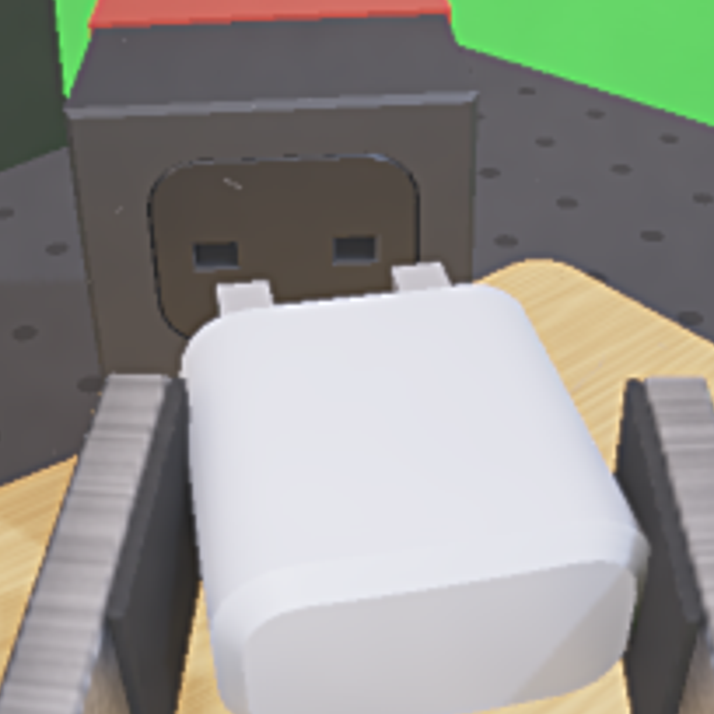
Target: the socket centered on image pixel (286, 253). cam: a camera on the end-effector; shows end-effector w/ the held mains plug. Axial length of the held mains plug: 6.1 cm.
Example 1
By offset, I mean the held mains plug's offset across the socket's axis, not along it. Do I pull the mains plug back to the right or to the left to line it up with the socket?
left

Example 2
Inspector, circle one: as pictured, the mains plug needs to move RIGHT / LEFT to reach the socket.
Left

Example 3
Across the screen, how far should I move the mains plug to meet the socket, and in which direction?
5.8 mm to the left

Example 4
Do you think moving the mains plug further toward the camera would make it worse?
Yes

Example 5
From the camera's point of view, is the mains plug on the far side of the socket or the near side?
The near side

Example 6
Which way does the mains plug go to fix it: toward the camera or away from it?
Away from the camera, 15.5 mm.

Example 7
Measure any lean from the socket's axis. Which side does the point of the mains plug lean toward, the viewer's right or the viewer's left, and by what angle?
The viewer's left, 6°

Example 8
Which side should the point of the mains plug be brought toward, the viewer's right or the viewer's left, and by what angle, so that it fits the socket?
The viewer's right, 6°

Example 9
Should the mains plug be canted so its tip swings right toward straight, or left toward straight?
Right
